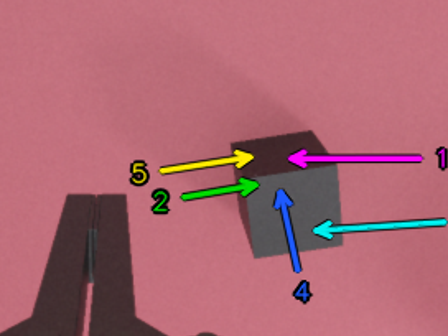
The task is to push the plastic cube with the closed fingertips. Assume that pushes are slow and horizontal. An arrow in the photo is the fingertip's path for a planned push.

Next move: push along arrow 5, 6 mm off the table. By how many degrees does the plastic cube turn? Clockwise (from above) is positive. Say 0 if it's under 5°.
26
